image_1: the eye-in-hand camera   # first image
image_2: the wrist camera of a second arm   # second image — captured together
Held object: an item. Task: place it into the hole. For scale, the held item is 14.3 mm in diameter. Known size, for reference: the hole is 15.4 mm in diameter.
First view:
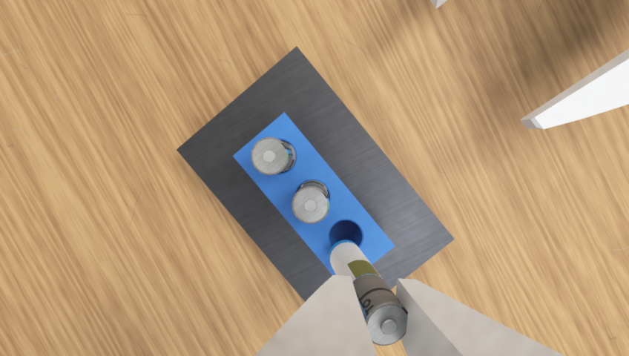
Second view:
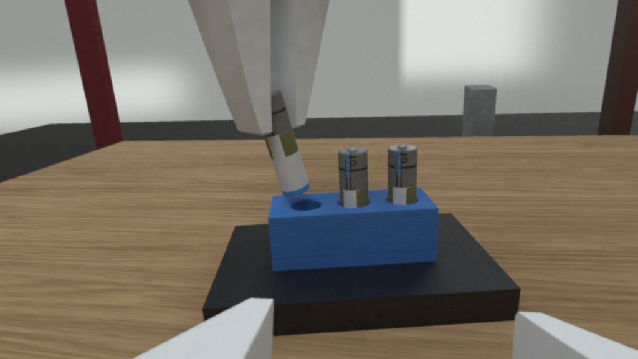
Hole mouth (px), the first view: (345, 236)
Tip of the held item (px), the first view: (344, 254)
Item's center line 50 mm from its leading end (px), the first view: (387, 325)
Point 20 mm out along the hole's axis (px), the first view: (349, 249)
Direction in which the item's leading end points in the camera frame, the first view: [-0.17, -0.18, 0.97]
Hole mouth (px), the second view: (305, 204)
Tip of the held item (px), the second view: (296, 190)
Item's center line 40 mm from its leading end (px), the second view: (272, 115)
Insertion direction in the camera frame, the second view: [0.05, 0.95, 0.30]
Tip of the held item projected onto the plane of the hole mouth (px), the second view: (297, 201)
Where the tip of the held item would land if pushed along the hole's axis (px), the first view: (343, 251)
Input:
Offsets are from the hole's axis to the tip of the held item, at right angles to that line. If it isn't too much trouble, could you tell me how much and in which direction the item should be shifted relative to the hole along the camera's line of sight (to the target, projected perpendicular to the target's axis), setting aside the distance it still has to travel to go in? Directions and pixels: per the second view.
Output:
5.3 mm toward the camera
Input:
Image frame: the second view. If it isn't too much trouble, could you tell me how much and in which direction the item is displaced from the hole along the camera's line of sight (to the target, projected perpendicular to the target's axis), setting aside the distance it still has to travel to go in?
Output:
5.3 mm away from the camera
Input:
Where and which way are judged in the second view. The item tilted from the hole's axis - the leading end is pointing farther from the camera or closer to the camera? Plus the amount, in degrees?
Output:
Farther, 4°
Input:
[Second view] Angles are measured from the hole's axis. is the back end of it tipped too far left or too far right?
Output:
left
